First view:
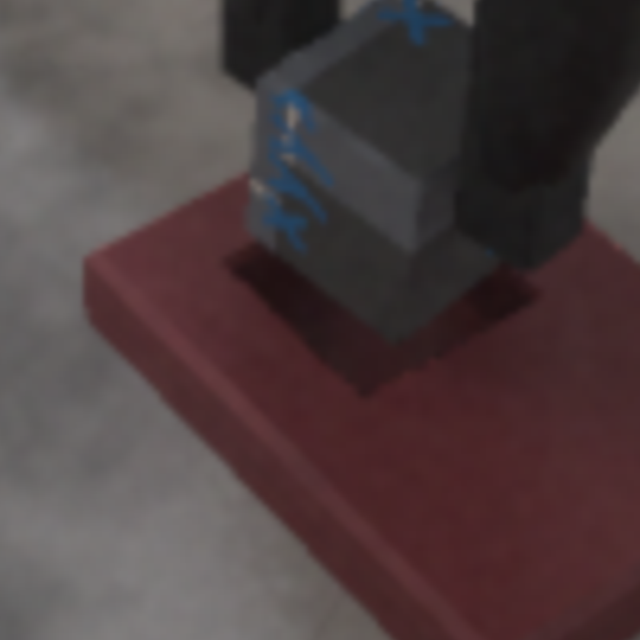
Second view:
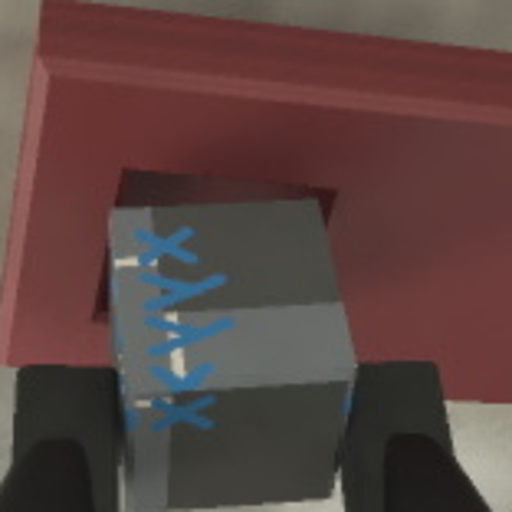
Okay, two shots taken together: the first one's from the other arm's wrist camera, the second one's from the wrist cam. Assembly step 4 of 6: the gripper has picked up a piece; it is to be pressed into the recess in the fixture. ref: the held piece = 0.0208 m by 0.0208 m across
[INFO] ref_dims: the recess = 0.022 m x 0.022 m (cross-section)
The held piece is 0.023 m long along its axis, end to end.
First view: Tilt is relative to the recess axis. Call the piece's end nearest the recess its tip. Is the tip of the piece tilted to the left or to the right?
The tip is tilted to the left.

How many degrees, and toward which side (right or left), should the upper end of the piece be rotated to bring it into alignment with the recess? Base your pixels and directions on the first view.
3° to the left

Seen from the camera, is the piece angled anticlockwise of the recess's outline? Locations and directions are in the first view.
Yes

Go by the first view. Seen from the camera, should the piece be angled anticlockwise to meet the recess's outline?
No

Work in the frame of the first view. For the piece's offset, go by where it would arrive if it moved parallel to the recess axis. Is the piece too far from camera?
Yes

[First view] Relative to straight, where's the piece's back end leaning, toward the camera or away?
It's leaning toward the camera.
